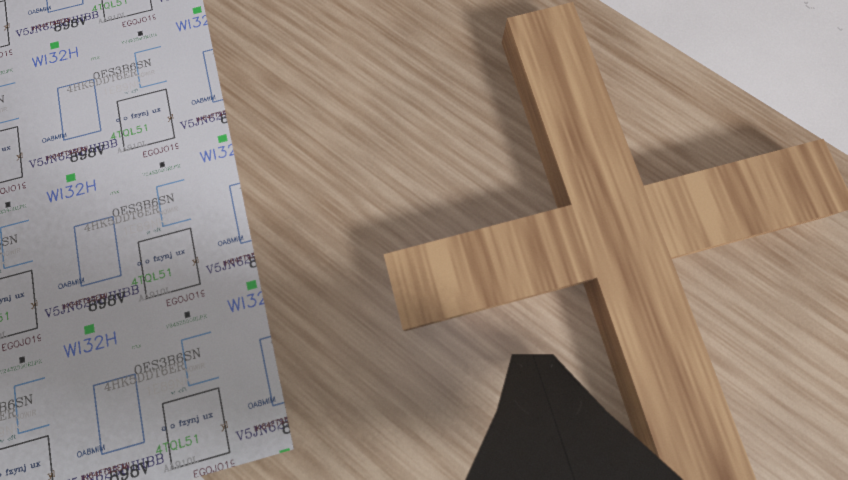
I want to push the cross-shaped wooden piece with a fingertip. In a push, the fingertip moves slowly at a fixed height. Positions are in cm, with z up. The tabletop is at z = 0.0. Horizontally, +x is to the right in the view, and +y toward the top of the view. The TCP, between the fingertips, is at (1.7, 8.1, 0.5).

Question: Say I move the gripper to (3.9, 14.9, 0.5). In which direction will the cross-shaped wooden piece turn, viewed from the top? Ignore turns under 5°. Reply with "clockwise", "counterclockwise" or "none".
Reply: clockwise

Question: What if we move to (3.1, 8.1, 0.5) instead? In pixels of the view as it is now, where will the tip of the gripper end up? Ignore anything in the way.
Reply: (575, 361)
